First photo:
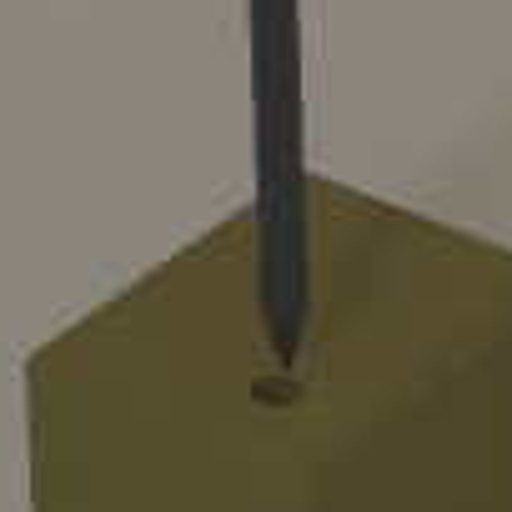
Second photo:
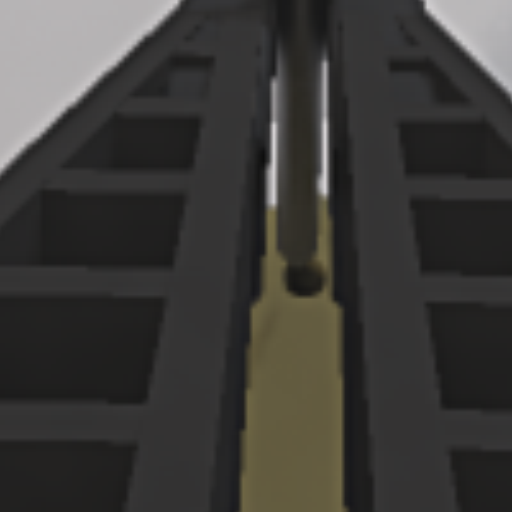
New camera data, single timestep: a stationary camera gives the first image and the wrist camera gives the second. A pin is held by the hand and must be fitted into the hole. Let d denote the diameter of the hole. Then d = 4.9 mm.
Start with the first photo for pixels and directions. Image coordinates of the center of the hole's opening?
(277, 390)
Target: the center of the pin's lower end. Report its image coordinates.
(286, 370)
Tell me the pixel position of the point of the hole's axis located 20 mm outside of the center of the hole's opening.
(274, 197)
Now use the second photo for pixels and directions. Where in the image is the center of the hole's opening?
(304, 276)
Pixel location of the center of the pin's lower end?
(297, 266)
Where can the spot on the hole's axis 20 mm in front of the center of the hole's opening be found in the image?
(306, 187)
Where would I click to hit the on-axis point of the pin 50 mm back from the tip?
(301, 62)
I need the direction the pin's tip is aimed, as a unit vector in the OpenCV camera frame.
[-0.01, 0.57, 0.82]
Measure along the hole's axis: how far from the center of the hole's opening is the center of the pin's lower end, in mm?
2.1 mm
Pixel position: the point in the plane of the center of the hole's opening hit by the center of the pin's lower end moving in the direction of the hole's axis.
(296, 275)
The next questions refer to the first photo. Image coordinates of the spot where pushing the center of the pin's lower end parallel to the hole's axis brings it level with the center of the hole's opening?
(287, 390)
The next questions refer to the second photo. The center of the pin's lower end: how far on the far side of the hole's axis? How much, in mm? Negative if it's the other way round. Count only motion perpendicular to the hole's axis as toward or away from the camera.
0.2
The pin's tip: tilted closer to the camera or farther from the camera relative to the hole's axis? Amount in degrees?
Farther, 6°
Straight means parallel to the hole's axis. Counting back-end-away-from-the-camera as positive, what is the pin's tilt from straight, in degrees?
-6 degrees
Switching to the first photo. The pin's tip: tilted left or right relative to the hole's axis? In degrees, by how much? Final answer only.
Right, 1°
